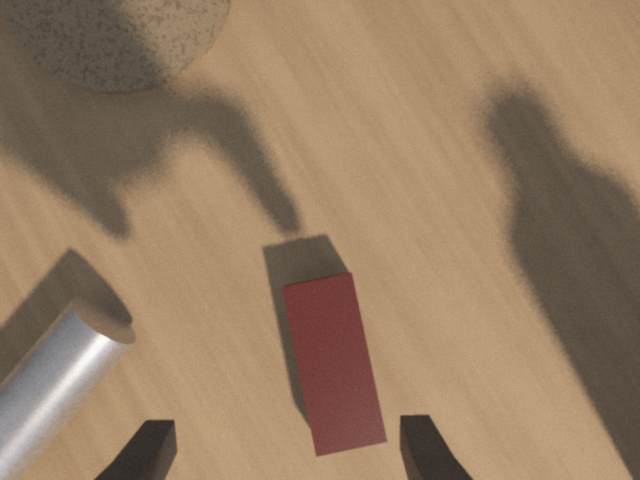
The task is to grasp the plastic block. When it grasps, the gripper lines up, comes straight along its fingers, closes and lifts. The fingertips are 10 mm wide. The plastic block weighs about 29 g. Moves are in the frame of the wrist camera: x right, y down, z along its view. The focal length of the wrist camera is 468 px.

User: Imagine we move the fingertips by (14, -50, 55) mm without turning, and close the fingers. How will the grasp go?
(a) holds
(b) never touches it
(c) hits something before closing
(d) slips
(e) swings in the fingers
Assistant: b

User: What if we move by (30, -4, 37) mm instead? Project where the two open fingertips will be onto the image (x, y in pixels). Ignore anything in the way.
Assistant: (292, 379) and (466, 376)

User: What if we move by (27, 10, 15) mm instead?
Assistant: (280, 448) and (480, 444)

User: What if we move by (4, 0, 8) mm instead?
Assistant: (197, 425) and (408, 421)

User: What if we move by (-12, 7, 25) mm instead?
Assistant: (163, 425) and (350, 421)

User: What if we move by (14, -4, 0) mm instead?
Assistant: (228, 421) and (451, 417)

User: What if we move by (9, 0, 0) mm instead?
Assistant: (209, 436) and (433, 432)
